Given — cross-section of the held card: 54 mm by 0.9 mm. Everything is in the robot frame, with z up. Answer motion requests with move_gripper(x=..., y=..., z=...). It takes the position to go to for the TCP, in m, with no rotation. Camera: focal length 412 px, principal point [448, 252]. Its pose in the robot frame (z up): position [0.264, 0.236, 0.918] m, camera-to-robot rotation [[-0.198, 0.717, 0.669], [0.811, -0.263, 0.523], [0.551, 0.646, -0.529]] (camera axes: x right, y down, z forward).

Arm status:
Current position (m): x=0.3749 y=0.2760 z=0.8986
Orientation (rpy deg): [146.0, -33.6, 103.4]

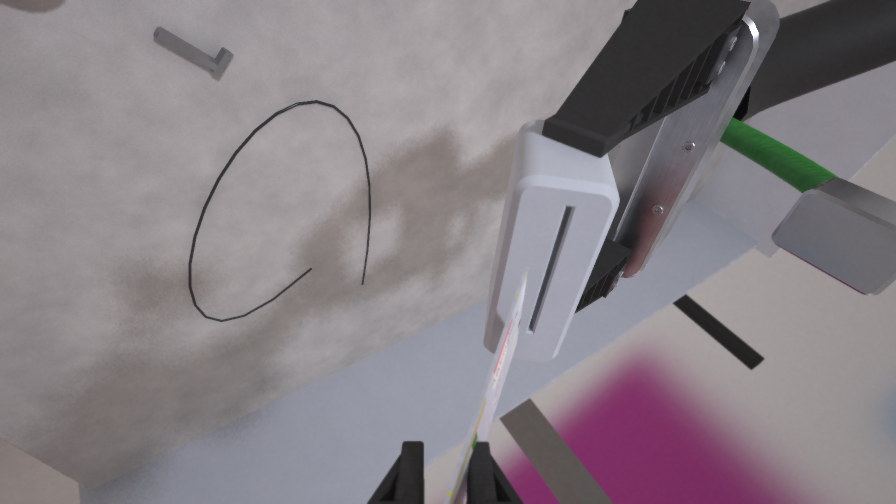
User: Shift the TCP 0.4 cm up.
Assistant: move_gripper(x=0.3749, y=0.2760, z=0.9026)

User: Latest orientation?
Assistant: [146.0, -33.6, 103.4]
